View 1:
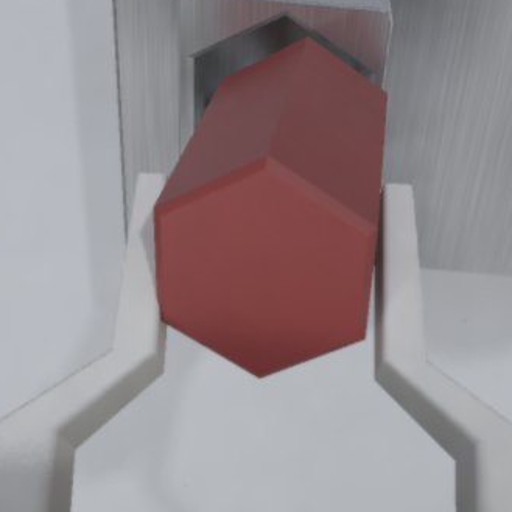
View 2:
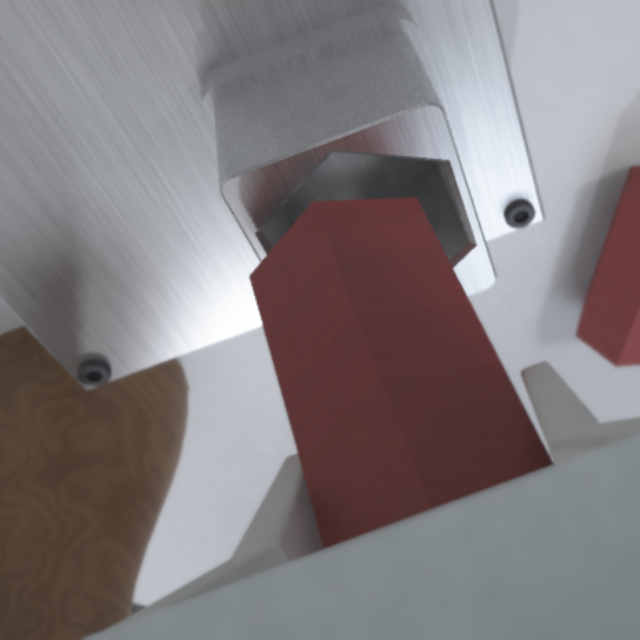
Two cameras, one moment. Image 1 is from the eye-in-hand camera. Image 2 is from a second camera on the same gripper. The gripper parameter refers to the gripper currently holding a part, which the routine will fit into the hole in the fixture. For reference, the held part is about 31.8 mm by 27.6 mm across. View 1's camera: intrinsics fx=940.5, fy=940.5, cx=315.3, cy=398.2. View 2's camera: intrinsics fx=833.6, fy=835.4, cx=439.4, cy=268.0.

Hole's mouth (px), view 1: [278, 116]
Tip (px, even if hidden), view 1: [303, 130]
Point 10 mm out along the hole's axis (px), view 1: [276, 143]
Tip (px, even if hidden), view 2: [349, 263]
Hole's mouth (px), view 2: [371, 239]
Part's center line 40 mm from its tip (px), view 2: [434, 478]
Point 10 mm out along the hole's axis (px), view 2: [382, 279]
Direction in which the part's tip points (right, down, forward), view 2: [-0.34, -0.68, 0.65]
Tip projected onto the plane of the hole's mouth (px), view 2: [345, 248]
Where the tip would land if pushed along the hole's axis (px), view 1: [303, 119]
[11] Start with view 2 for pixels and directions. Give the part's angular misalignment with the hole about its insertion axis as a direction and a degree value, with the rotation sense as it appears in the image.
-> anticlockwise 2 deg
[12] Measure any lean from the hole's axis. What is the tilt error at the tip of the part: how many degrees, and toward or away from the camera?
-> 6° toward the camera
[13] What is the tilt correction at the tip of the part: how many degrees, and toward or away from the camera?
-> 6° away from the camera
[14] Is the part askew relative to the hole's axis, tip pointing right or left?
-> Left
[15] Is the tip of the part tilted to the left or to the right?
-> The tip is tilted to the left.
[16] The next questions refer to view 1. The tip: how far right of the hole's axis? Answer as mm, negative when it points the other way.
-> 4
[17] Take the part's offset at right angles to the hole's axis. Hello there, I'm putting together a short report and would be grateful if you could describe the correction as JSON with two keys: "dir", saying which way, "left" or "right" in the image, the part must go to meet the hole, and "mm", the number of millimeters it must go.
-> {"dir": "left", "mm": 4}
